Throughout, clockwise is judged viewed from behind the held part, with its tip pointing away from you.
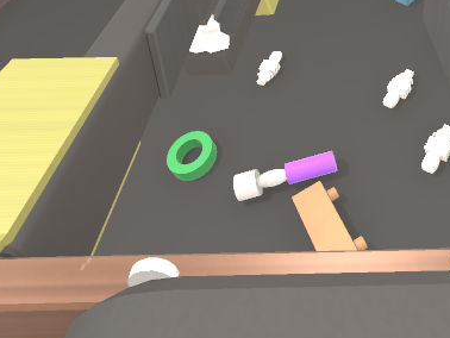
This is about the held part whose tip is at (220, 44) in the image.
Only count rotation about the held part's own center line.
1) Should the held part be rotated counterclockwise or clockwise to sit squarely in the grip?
Clockwise
